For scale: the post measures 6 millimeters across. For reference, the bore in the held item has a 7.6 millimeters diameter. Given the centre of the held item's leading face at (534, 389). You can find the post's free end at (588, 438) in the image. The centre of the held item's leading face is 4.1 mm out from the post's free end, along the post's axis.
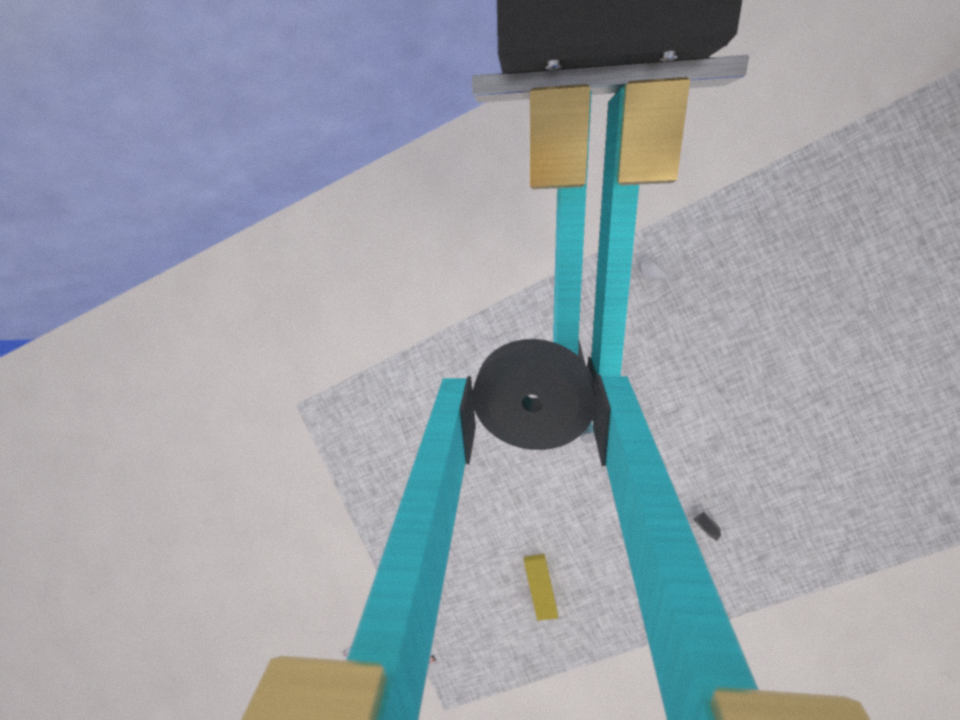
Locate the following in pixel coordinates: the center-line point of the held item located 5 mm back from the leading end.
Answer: (533, 397)
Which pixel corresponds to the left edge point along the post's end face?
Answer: (582, 438)
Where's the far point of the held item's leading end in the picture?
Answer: (541, 434)
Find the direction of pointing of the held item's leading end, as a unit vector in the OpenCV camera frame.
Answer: [0.19, -0.51, 0.84]
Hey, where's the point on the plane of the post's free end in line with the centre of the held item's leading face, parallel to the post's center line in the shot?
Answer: (533, 383)
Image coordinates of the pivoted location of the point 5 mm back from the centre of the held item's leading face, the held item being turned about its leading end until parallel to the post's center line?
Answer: (534, 396)
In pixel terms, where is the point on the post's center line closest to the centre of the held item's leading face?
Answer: (589, 444)
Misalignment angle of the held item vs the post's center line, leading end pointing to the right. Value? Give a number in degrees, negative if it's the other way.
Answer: +6
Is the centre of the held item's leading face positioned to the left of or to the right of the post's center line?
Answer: left
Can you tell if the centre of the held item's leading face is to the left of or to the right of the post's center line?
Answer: left
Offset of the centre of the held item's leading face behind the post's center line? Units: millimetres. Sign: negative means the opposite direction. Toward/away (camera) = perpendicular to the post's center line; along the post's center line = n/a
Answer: -29
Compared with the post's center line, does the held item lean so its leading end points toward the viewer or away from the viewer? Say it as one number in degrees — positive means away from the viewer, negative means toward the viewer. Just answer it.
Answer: -2
